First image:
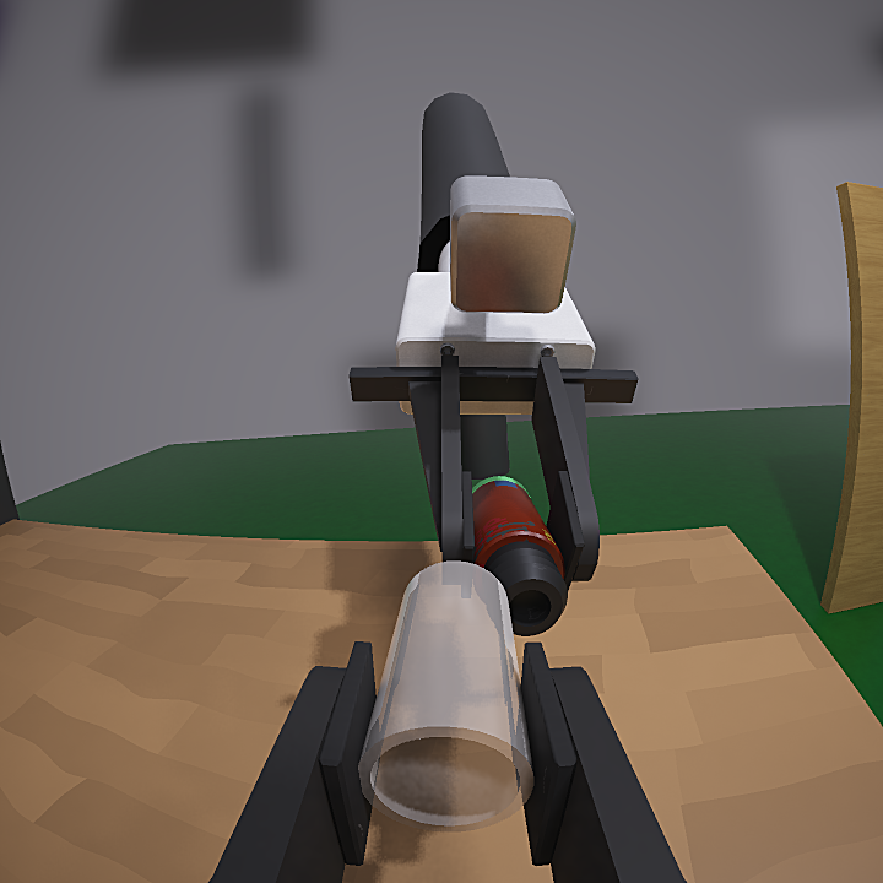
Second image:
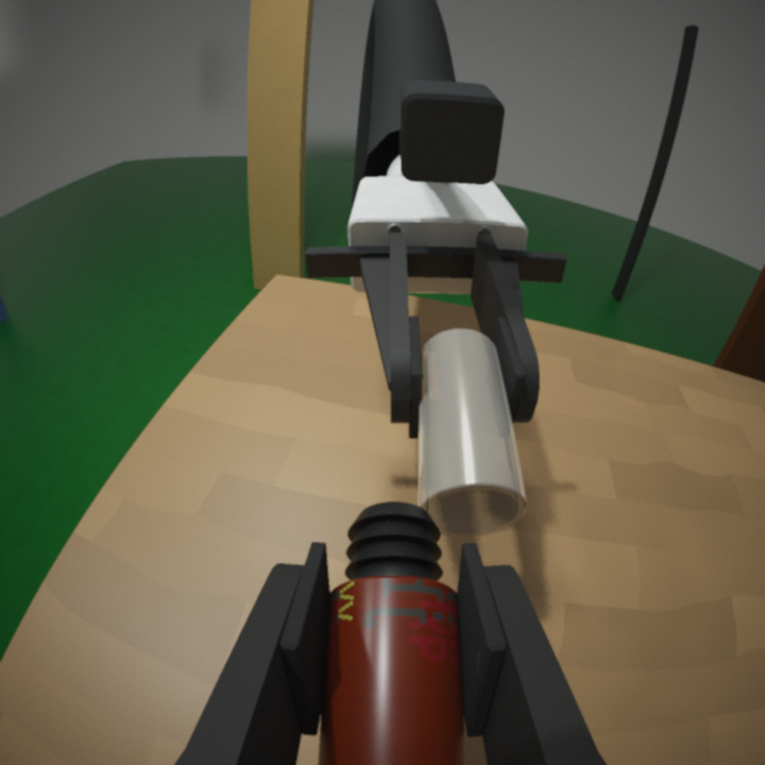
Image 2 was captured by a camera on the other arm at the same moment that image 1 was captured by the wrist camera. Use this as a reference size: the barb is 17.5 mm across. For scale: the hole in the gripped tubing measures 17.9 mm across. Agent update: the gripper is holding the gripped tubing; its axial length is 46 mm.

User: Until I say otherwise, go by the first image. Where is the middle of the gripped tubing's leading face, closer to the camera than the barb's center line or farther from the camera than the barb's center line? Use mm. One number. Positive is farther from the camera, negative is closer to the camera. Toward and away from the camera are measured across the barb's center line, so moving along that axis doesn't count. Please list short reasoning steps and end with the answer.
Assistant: The first image: leading end at (455,608), barb at (529,608)
The second image: leading end at (472,514), barb at (394,519)
Let g be the gap along the axis, d the offset away from the first image's camera, and s the offset to the right in the first image
s ≈ -14.8 mm
In the first image it looks -4.5 mm out along the axis: 0.52 g + 0.85 d + 0.12 s = -4.5
In the second image it looks 0.9 mm out along the axis: 0.88 g - 0.47 d + 0.09 s = 0.9
Solving: g = 0.6 mm, d = -3.6 mm
=> -3.6
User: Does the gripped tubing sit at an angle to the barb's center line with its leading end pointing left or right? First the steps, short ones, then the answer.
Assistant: Leading end at (455,608)
30 mm back along its center line: (449,705)
If it were straight, that would be at (457,705)
The difference has a component of 7.7 px left
At about 6.85 px/mm, that's 7.7 / 6.85 = 1.1 mm
Its tail end leans asin(1.1 / 30) = 2° that way, so its leading end points right
=> right
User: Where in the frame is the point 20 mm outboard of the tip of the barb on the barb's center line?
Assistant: (547,665)
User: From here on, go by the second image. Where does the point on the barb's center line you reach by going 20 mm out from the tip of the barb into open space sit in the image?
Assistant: (394,440)
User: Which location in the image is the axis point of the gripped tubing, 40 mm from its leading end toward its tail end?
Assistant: (460,375)
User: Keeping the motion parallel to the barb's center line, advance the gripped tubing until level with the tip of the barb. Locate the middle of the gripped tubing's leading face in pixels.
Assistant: (473,516)
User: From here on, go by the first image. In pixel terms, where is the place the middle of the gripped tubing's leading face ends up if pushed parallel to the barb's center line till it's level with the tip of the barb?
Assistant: (455,606)
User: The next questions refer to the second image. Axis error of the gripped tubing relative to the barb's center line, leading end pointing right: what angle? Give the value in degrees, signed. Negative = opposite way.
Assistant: -2
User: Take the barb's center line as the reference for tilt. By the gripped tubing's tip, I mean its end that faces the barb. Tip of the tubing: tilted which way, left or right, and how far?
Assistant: 2° to the left
